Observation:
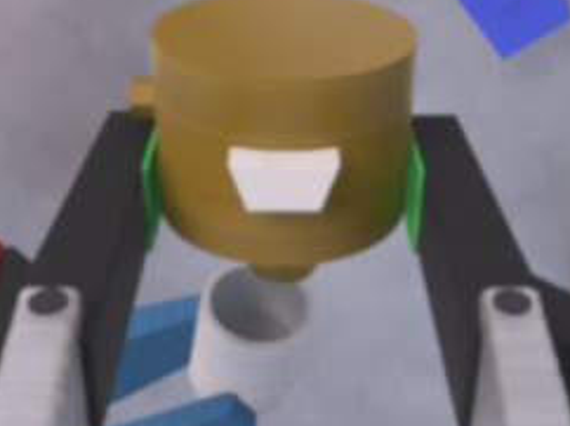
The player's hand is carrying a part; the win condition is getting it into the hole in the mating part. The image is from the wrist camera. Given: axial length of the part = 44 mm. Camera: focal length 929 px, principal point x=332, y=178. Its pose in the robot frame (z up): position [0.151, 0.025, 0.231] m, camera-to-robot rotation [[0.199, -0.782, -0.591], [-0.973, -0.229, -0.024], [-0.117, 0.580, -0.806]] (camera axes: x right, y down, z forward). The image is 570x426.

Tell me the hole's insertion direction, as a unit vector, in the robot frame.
[-1.00, 0.01, -0.08]
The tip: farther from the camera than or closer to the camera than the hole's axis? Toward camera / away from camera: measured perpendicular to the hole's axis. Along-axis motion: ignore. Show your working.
Tip at x=283, y=265, hole at x=259, y=302
Gap along the axis ≈ 16.5 mm
Pushed straight in, it lands at x=269, y=323
Its miss has a component of 18.4 px closer to the camera
Scale that way ≈ 4.04 px/mm
Offset = 18.4 / 4.04 = 4.6 mm
So: closer
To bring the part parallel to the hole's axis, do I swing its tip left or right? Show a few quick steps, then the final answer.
Tip at x=283, y=265
30 mm back along its center line: x=284, y=111
If it were straight, that would be at x=313, y=137
The difference has a component of 35.0 px left
At about 6.27 px/mm, that's 35.0 / 6.27 = 5.6 mm
Its back end leans asin(5.6 / 30) = 11° that way, so its tip points right
So: left
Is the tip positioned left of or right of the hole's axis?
right
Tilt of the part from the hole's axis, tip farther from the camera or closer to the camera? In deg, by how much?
closer, 13°
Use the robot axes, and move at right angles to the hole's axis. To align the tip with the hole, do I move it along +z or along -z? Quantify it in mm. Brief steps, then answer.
Move right ≈ -2.8 mm, along [0.00, -1.00, -0.01]
Move farther from the camera ≈ 4.6 mm, along [0.08, 0.01, -1.00]
z: -2.8 × -0.01 + 4.6 × -1.0 = -4.6 mm
So: -z, 4.6 mm
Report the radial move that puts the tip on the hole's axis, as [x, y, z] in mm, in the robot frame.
[0.4, 2.9, -4.5]
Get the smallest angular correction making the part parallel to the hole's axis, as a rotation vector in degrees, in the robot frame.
[1, -12, -11]
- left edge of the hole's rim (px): x=210, y=291
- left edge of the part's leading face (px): x=251, y=263
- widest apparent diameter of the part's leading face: 65 px
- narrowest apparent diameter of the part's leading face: 36 px
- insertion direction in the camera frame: [-0.19, 0.73, 0.65]
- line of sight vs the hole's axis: 41°
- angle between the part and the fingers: 90°
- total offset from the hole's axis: 5.4 mm
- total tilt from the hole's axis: 16°
